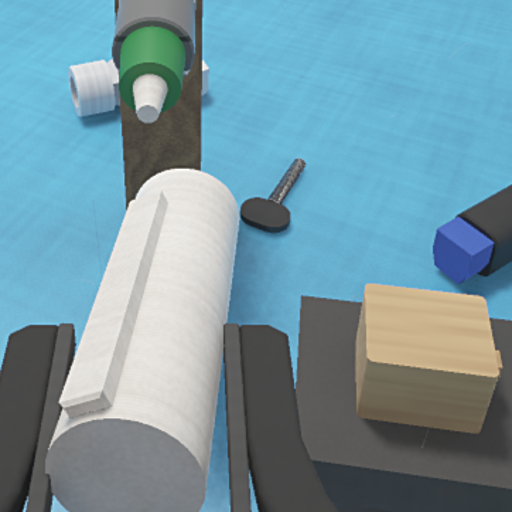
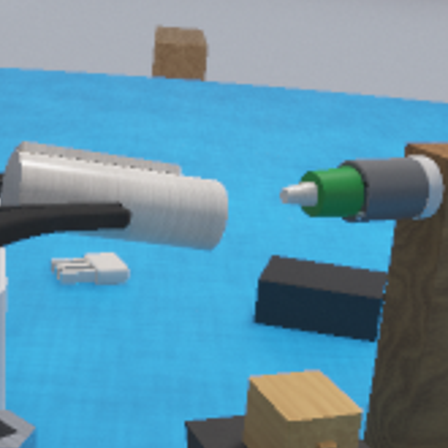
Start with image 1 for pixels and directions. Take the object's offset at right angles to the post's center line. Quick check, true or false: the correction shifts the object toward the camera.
True
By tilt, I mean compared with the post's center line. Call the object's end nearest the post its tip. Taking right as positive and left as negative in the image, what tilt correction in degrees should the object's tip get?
-7°
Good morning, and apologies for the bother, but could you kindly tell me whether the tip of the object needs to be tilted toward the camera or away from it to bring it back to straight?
Toward
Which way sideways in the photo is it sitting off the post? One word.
right
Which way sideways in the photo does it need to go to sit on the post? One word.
left
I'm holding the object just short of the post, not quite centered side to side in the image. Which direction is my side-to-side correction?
Leftward.
